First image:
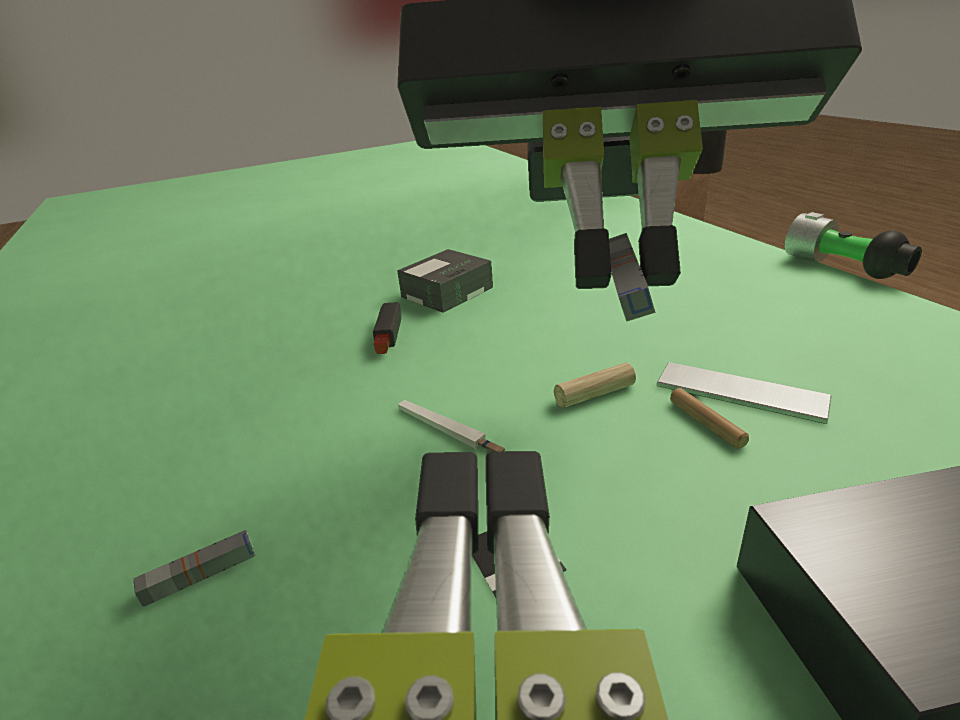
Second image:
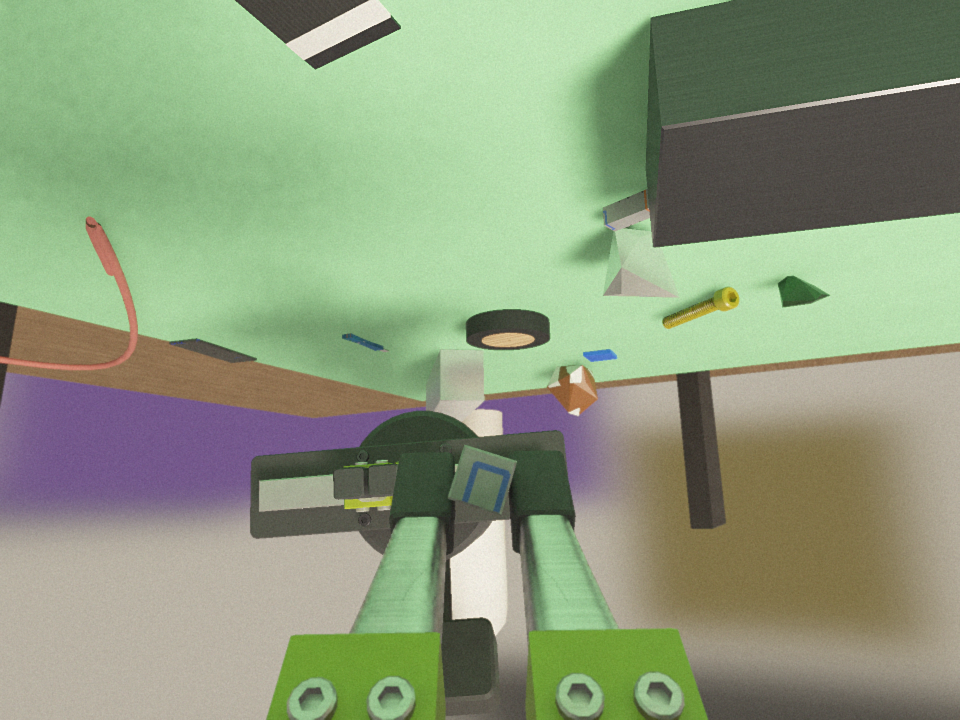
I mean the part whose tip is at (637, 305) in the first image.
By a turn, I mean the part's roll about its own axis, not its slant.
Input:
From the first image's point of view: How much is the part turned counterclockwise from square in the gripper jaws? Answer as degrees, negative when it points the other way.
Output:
+18.3
